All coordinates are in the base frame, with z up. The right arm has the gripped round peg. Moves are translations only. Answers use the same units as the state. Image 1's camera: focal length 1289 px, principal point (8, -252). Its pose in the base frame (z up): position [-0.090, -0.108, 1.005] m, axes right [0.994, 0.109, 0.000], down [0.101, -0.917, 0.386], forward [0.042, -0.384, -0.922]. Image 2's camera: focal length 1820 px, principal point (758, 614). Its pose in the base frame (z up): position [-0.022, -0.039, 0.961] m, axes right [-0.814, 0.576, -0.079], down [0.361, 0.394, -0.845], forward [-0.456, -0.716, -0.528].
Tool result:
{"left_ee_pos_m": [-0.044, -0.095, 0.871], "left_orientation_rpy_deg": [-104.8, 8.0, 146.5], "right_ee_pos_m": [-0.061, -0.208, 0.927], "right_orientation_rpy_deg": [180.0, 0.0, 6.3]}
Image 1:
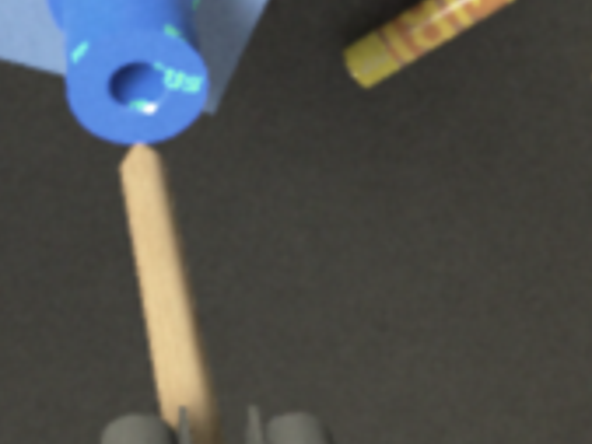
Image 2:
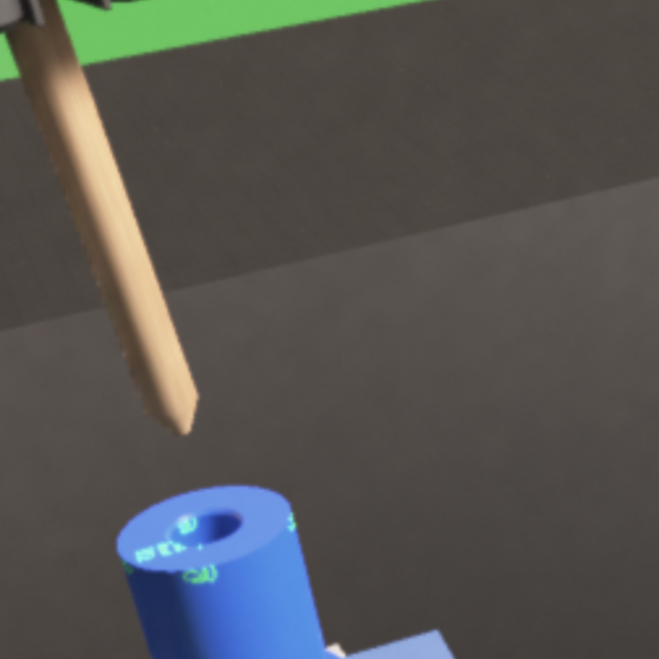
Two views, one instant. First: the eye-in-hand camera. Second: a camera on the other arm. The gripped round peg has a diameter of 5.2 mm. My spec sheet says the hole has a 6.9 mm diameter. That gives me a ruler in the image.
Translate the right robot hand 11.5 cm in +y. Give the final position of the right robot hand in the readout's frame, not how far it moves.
[-0.061, -0.093, 0.927]
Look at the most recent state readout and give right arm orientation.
[180.0, 0.0, 6.3]
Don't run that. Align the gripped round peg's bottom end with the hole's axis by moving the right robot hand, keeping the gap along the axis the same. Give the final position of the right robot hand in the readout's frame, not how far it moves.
[-0.060, -0.207, 0.927]
